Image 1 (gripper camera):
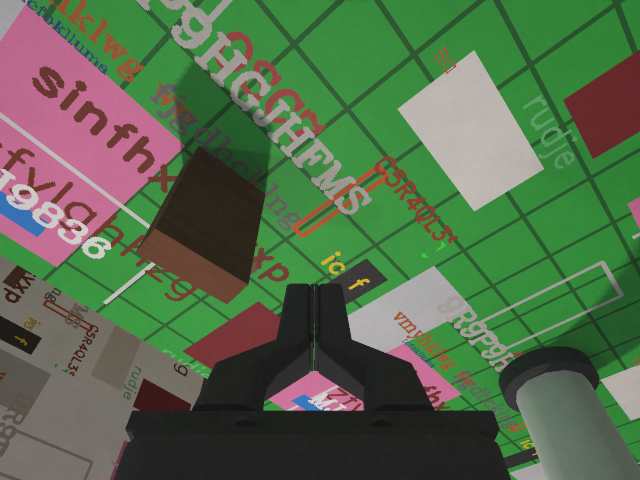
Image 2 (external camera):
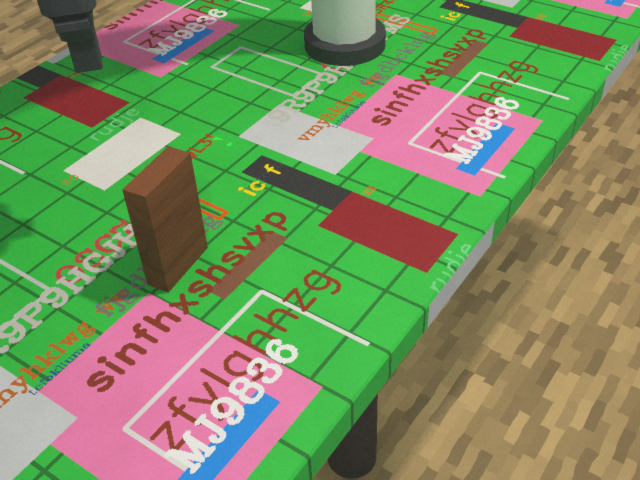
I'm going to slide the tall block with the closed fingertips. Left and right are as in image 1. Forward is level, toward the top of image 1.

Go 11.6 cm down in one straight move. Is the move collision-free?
Yes.
